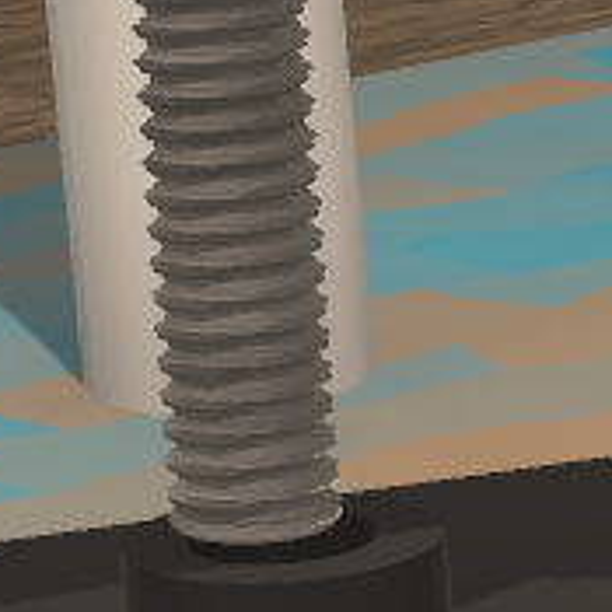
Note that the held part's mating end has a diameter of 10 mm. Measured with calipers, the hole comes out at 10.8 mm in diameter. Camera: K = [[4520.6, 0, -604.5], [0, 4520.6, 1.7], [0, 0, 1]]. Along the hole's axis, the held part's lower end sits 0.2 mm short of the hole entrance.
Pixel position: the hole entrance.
[280, 536]

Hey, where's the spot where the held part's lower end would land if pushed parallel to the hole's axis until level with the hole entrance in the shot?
[256, 525]

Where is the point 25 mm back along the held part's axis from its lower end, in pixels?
[225, 87]

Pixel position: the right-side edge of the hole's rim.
[379, 530]

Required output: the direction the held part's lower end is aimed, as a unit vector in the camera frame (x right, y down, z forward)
[0.10, 0.99, 0.14]

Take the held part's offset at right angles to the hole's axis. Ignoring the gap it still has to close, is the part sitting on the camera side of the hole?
No

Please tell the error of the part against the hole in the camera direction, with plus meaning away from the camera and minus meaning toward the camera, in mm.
+2.5 mm

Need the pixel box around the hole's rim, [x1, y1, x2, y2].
[184, 510, 378, 564]

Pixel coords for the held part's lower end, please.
[255, 521]

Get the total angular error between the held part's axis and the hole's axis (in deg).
1°
